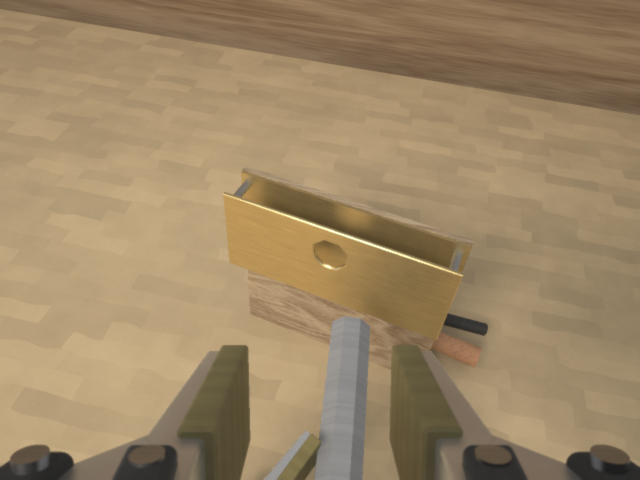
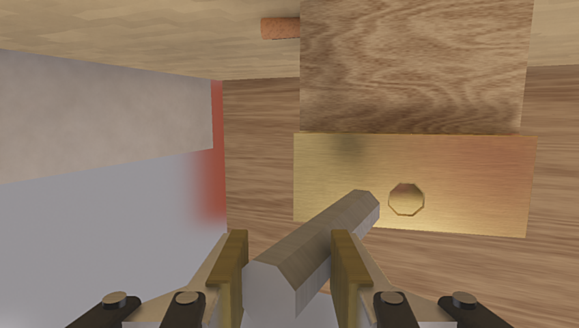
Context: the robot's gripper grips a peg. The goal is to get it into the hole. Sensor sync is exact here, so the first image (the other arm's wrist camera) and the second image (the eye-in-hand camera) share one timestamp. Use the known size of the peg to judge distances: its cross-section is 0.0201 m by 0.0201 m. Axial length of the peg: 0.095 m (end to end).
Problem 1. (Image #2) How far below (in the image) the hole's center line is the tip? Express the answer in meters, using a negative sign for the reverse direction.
-0.0043

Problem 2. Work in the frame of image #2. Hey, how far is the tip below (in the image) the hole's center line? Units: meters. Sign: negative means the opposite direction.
-0.0043

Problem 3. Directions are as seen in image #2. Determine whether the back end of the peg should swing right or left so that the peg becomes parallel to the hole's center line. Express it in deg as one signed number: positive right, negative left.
16.4

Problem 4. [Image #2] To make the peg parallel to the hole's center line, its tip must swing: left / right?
Left

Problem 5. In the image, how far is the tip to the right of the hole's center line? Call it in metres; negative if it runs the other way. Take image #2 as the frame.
-0.0284

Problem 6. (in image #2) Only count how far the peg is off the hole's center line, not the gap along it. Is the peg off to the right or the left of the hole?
It's off to the left.
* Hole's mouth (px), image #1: [329, 255]
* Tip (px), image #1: [350, 328]
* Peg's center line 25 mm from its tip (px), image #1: [347, 369]
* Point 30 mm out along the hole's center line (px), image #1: [309, 291]
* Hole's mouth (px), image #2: [406, 199]
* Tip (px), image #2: [361, 207]
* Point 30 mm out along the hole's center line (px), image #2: [413, 213]
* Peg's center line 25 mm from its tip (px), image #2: [345, 221]
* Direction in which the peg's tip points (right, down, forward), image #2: [0.48, -0.15, 0.86]
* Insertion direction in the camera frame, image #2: [0.22, -0.16, 0.96]
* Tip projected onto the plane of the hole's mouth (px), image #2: [361, 190]
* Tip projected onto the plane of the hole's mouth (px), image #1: [374, 276]
